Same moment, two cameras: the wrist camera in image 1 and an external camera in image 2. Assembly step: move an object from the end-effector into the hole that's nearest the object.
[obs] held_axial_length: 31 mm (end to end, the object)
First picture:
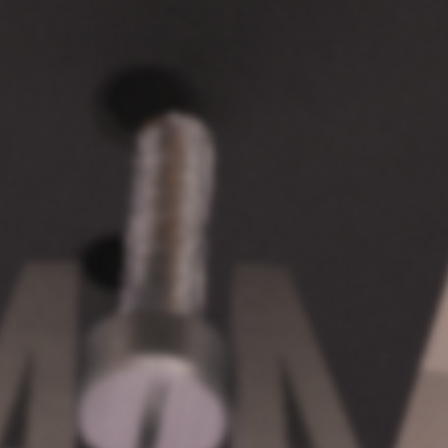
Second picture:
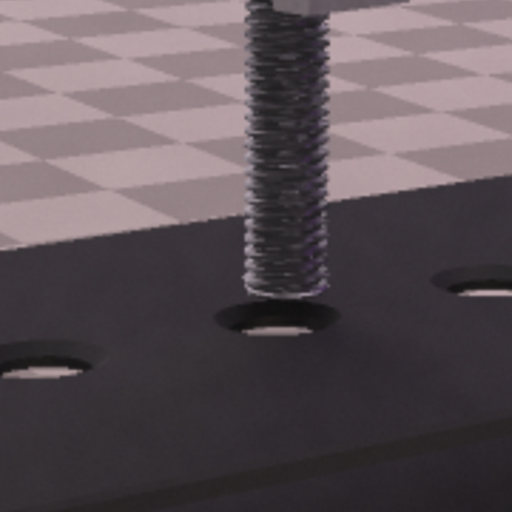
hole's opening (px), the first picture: x=146, y=108
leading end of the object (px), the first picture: x=175, y=142
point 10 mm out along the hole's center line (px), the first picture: x=142, y=188
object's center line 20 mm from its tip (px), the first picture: x=160, y=311
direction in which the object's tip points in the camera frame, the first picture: [0.07, -0.69, 0.72]
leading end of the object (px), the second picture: x=285, y=289
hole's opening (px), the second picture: x=277, y=317
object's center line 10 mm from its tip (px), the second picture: x=286, y=150
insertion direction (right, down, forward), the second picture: [-0.01, 0.96, 0.26]
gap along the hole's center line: 1.0 mm
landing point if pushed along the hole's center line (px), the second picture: x=286, y=303
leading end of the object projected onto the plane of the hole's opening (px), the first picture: x=175, y=134
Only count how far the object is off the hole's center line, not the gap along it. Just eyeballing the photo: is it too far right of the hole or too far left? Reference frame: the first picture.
It's too far right.
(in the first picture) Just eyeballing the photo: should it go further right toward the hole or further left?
It should go further left.
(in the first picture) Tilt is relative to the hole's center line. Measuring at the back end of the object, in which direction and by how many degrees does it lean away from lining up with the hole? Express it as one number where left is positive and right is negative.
+2°
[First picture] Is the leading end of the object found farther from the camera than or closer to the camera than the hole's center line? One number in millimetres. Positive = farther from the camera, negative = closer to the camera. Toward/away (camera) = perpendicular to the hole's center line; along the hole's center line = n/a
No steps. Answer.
+2.5
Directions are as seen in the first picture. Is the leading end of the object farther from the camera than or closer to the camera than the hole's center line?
farther
